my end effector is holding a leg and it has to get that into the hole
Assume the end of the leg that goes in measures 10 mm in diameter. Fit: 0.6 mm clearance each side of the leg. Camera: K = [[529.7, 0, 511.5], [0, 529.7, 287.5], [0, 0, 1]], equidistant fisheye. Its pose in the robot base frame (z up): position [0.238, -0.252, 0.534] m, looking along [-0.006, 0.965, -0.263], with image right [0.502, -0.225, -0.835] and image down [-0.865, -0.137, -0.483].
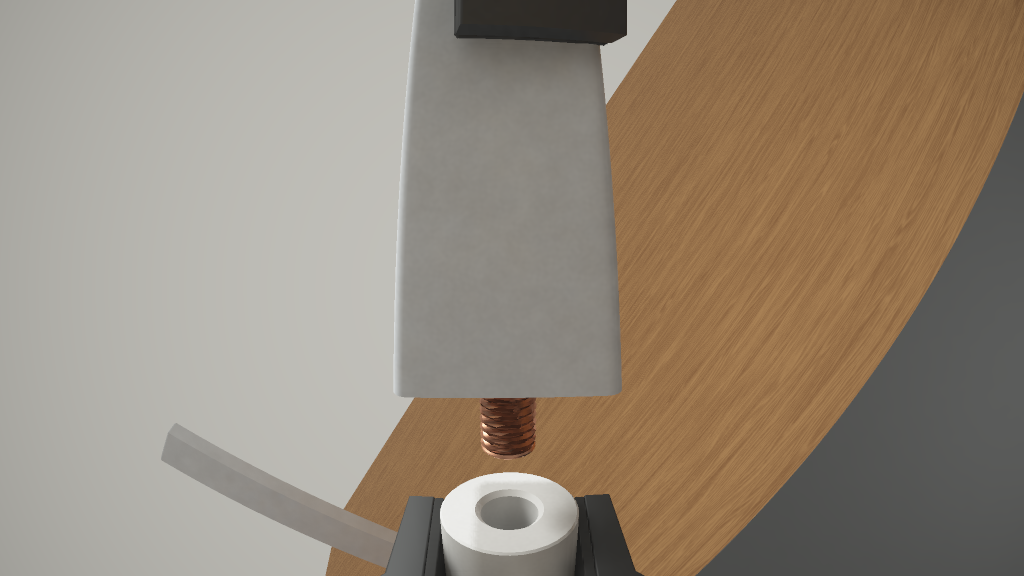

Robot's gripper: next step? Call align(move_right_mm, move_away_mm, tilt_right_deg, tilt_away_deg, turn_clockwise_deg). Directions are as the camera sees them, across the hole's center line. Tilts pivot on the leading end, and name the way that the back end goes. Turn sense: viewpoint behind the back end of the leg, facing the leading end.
align(0.1, -0.2, 0, 0, 0)
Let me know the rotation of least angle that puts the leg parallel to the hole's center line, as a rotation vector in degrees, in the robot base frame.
[0, 0, 0]
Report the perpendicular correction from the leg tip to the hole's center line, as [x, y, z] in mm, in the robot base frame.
[0.0, -0.2, 0.0]
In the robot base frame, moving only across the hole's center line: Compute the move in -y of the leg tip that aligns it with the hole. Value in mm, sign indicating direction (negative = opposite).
0
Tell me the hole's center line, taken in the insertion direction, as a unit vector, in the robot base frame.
[-0.84, 0.09, -0.54]
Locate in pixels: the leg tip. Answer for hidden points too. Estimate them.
(508, 446)
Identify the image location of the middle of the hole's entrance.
(509, 508)
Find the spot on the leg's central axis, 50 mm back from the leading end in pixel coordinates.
(505, 157)
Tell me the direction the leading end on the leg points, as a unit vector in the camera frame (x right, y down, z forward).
[0.01, 0.97, 0.23]
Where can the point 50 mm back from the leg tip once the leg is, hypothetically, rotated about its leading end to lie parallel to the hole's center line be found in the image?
(505, 157)
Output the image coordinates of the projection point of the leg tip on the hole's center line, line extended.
(508, 446)
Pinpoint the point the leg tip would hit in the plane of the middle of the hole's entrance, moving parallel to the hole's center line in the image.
(509, 508)
